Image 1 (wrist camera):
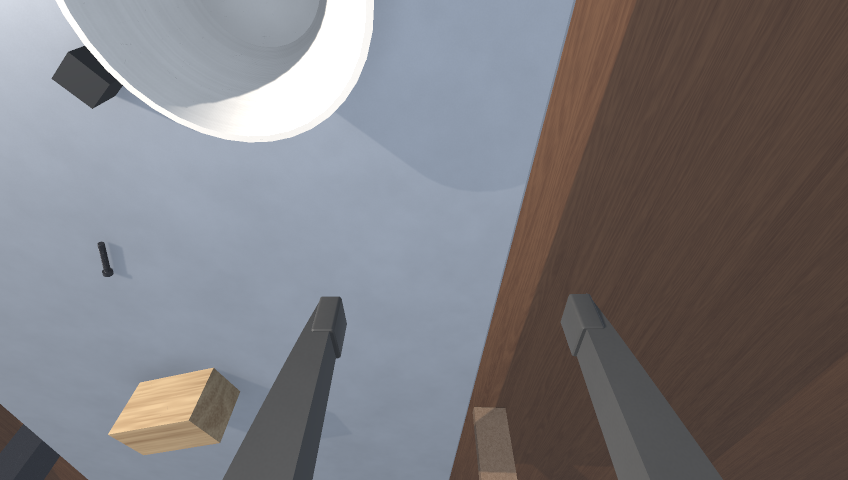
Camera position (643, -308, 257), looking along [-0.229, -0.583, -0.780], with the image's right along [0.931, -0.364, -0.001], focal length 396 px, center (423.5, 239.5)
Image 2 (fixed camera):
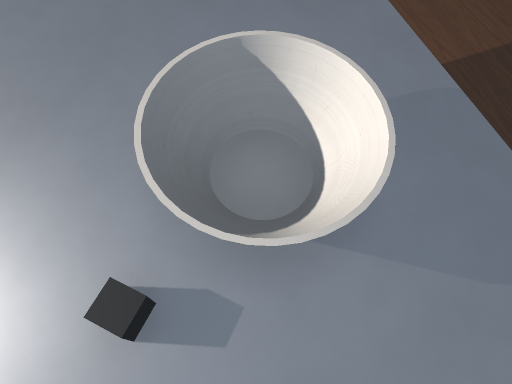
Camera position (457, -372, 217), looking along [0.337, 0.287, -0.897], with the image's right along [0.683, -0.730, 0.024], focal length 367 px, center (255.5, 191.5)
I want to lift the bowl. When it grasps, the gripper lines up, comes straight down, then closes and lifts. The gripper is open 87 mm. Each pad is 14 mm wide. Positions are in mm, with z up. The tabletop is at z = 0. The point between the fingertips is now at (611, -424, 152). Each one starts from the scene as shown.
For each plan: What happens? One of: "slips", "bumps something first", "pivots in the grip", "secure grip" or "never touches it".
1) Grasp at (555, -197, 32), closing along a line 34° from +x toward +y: never touches it
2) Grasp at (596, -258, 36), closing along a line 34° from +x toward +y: pivots in the grip
